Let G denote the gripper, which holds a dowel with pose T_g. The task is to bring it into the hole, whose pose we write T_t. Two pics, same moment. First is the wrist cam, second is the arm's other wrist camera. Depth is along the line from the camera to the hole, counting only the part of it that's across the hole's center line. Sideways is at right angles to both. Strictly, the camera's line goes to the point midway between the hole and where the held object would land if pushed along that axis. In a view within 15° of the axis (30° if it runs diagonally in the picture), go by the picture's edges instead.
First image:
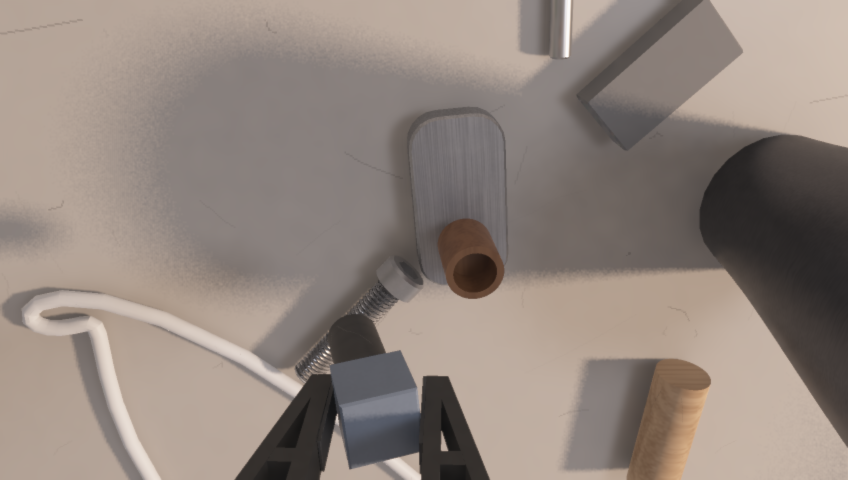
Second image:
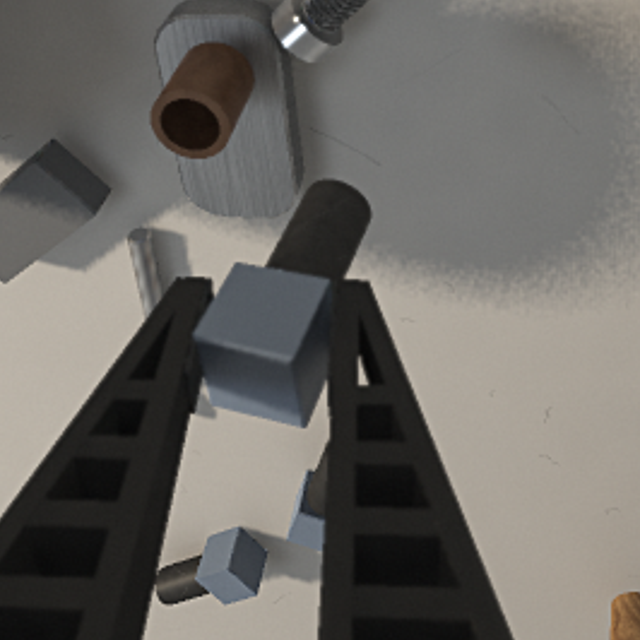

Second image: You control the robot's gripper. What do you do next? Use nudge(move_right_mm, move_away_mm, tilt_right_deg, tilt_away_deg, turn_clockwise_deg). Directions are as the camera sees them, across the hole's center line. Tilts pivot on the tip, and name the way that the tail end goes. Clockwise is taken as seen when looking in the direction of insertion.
nudge(-33.0, 16.0, 7, -7, 0)
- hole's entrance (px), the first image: [475, 273]
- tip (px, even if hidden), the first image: [351, 333]
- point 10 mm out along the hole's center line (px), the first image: [481, 289]
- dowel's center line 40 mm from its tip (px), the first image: [381, 425]
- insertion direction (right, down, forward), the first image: [-0.10, -0.42, 0.90]
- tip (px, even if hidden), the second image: [340, 201]
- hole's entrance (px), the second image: [189, 125]
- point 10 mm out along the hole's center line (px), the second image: [175, 151]
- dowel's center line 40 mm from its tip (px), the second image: [253, 374]
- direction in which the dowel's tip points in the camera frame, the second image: [0.33, -0.55, 0.77]
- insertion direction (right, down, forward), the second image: [0.17, -0.51, 0.84]
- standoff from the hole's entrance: 24.4 mm
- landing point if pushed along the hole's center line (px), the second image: [360, 128]
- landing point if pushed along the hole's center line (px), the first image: [351, 288]

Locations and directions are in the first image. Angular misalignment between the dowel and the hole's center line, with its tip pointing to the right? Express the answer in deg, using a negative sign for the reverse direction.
-9.8

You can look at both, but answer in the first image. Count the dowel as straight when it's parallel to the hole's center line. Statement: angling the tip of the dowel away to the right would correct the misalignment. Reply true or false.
true
